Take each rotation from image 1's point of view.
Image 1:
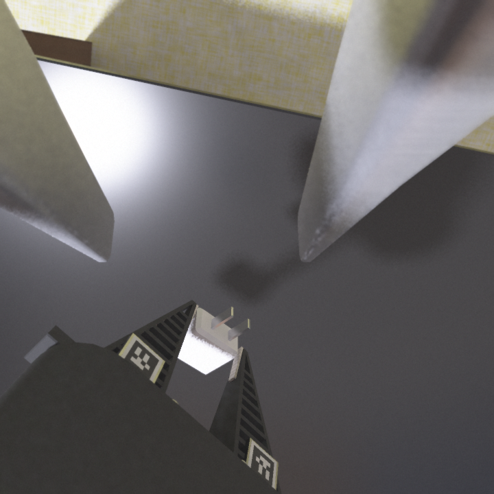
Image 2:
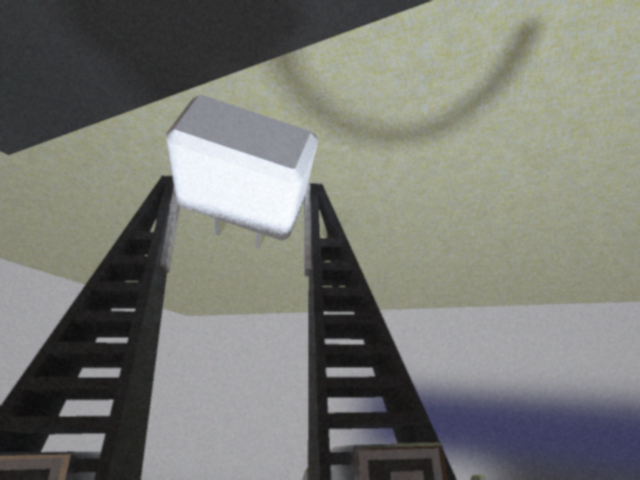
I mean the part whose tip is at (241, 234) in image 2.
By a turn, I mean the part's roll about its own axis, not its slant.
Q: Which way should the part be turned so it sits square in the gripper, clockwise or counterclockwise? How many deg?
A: Clockwise, 17°

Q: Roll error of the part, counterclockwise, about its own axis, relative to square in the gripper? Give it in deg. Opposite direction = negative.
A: 17
